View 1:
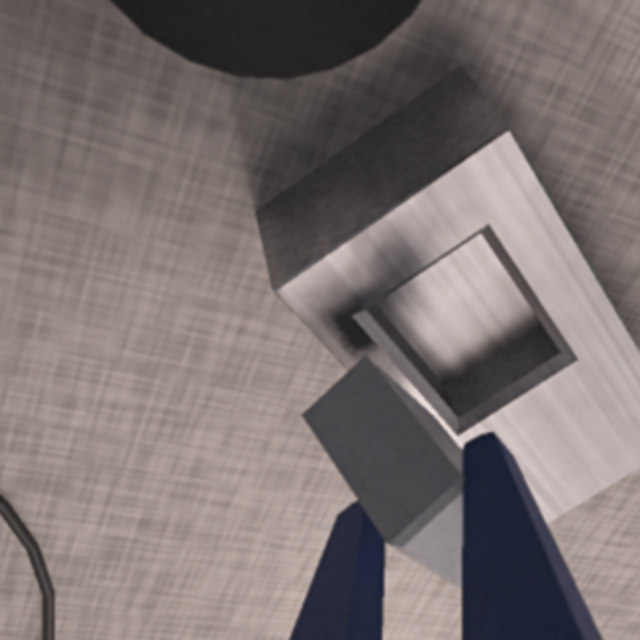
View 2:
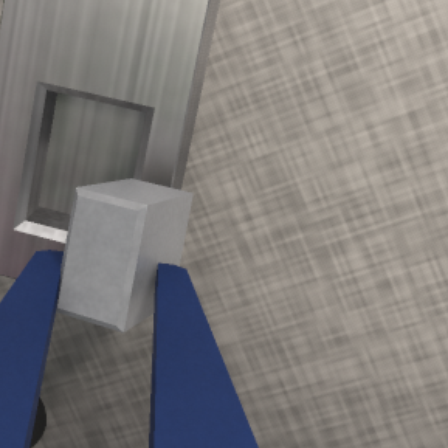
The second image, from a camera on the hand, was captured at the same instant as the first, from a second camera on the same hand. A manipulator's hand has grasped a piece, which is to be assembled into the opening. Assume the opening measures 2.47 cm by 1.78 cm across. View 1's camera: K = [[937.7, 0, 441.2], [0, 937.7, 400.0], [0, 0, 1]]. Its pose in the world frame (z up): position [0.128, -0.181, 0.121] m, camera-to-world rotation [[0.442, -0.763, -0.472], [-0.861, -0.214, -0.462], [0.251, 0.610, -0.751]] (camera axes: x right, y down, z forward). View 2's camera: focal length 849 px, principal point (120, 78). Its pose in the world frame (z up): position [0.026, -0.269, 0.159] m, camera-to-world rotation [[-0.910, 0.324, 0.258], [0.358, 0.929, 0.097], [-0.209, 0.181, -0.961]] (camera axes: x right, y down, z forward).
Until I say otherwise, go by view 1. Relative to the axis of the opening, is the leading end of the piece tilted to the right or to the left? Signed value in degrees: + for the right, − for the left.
-14
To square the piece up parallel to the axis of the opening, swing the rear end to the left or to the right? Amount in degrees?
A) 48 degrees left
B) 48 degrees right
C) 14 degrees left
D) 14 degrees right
C
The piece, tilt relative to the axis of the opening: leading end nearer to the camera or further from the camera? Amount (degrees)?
8 degrees nearer
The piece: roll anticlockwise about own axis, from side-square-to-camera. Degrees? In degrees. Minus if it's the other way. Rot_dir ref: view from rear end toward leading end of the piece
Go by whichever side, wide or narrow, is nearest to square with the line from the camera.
10
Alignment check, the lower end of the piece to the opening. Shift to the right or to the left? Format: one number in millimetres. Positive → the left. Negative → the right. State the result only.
-16.3
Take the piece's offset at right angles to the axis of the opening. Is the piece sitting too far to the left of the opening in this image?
Yes
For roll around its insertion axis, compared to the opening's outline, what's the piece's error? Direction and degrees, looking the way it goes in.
Counterclockwise 3°
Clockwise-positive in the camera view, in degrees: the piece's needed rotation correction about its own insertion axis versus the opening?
3°
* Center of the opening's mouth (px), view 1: (471, 338)
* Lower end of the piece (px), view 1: (368, 411)
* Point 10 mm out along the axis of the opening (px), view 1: (493, 382)
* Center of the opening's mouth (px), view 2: (81, 170)
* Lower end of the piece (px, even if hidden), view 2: (153, 238)
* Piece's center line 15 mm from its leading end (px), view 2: (121, 250)
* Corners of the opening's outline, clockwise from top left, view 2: (44, 91), (144, 114), (118, 248), (22, 223)
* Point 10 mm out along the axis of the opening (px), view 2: (66, 188)
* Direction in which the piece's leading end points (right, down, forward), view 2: [0.35, 0.05, 0.93]
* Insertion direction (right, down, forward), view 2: [0.21, -0.18, 0.96]
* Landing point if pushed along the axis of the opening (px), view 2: (161, 221)
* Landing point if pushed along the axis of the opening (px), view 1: (357, 375)
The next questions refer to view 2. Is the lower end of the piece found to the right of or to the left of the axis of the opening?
Right
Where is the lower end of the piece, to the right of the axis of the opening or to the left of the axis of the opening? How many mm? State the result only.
14.1 mm right
